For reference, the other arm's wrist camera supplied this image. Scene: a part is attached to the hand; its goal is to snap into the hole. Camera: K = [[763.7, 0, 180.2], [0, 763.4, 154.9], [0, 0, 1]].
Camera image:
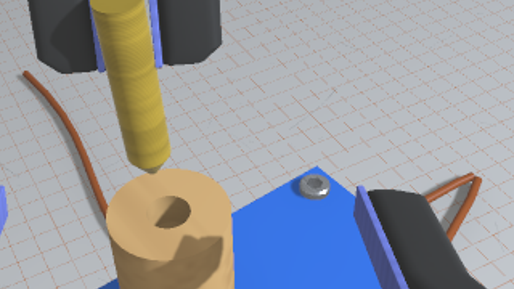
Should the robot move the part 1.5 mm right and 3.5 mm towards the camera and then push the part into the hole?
No. That move goes the wrong way. Swing the part's tail end 3 deg right and 2 deg away from the camera, pivoting on its tip. Move the part 1.5 mm right and 3.5 mm away from the camera. Then guide it straight in.
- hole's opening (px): (168, 211)
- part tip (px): (152, 170)
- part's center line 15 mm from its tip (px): (136, 91)
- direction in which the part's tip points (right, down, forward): [0.12, 0.70, 0.70]
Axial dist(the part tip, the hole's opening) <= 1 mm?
no
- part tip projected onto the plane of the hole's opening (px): (160, 229)
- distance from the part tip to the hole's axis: 3.8 mm
